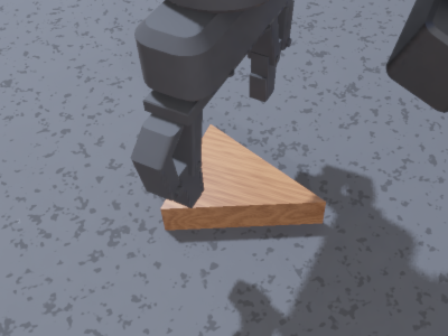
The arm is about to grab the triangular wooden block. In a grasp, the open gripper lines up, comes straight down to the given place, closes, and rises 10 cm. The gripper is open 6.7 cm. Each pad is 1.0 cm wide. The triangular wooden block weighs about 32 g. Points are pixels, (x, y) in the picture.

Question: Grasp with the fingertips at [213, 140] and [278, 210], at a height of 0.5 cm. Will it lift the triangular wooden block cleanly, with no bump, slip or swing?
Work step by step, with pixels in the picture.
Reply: Way in: a finger hits the triangular wooden block at [286, 191].
Answer: No.
